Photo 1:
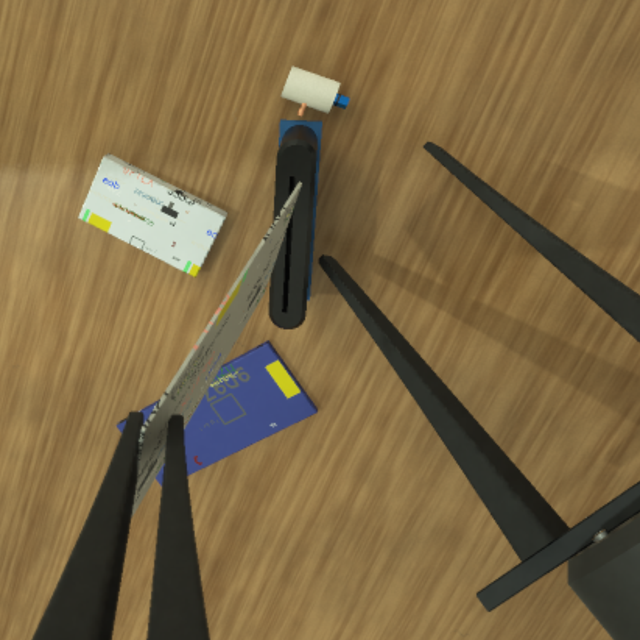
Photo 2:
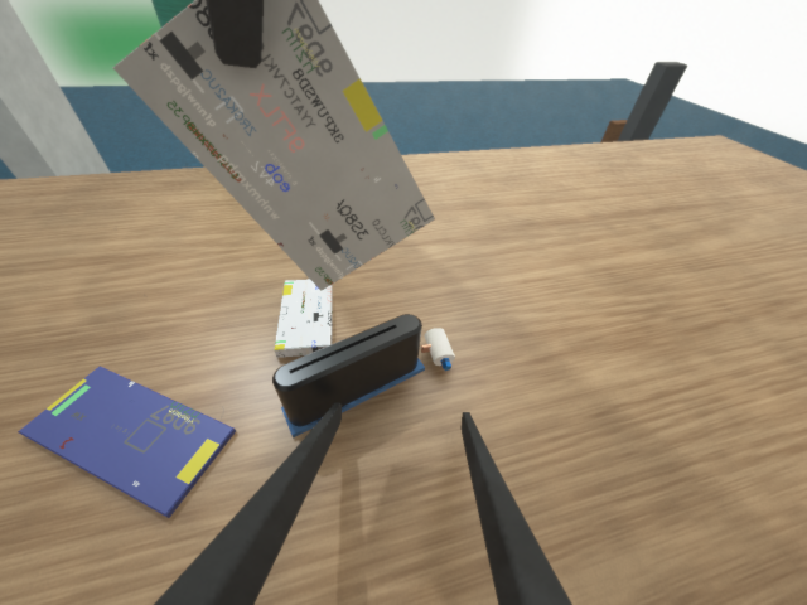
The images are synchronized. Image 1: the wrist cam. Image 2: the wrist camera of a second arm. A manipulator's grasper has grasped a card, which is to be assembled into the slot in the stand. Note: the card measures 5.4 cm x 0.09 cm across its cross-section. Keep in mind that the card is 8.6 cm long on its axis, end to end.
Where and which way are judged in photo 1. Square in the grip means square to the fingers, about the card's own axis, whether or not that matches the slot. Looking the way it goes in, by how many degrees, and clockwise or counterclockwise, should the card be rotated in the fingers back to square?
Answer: It should be rotated 5° counterclockwise back to square.
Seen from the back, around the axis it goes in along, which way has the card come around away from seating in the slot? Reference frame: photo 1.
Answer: Clockwise
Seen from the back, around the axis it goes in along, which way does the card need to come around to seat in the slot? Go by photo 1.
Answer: Counterclockwise
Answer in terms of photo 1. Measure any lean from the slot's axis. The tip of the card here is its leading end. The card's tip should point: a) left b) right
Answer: a
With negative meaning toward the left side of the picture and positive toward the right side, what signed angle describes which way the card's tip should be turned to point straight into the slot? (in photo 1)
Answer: -15°
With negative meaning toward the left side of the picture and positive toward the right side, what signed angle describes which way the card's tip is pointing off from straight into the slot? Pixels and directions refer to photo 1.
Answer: +15°
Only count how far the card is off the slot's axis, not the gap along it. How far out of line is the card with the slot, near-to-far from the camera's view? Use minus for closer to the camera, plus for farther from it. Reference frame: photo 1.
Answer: -17.3 mm
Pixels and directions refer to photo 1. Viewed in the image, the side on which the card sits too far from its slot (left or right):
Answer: Left
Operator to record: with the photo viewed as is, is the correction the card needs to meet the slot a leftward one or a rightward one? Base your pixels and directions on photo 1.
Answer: Rightward
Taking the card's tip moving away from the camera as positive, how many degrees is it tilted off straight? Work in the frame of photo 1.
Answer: -28°
